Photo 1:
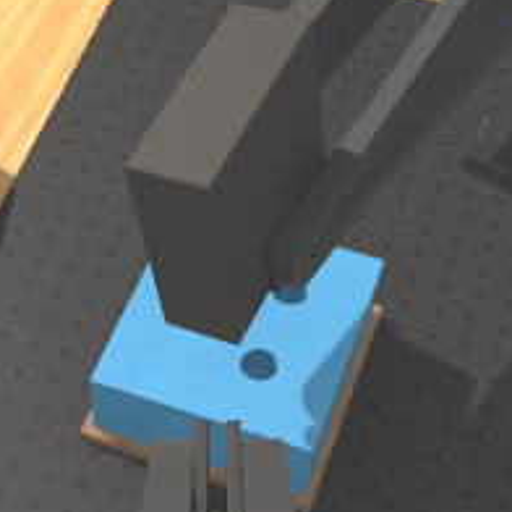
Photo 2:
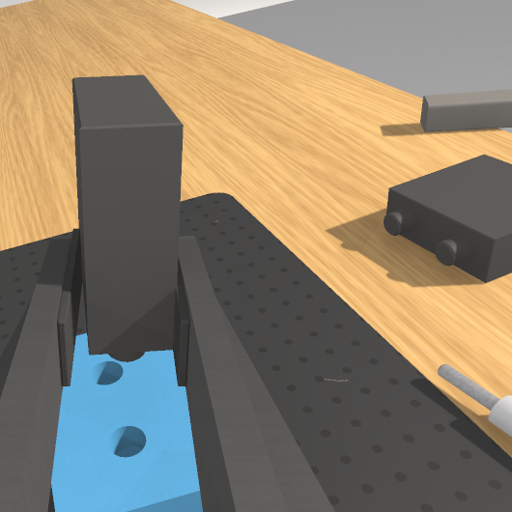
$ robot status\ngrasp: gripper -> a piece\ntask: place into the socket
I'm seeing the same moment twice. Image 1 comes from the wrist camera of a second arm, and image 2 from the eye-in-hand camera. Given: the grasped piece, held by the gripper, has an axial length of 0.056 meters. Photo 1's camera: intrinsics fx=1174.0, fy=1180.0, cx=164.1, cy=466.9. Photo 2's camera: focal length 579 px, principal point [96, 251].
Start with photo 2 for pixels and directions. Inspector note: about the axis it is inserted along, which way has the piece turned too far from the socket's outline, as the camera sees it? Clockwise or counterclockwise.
clockwise
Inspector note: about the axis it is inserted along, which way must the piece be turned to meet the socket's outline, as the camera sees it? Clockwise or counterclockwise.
counterclockwise
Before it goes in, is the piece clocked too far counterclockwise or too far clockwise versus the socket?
clockwise
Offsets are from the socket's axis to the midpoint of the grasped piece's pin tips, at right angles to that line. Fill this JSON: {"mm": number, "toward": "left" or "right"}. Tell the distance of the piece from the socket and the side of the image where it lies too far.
{"mm": 5.5, "toward": "right"}
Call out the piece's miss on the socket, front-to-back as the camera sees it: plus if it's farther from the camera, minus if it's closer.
+6.0 mm
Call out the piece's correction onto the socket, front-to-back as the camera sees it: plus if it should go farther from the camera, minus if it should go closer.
-6.0 mm
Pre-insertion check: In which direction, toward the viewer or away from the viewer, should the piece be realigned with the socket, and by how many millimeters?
Toward the viewer, 6.0 mm
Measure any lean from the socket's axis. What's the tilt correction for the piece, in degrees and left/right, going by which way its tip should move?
9° right
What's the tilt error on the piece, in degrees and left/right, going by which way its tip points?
9° left
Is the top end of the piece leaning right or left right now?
Right
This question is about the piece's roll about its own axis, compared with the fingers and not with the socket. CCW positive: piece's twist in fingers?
+6°
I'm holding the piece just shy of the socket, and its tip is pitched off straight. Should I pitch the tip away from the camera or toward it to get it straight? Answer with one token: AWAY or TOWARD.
AWAY
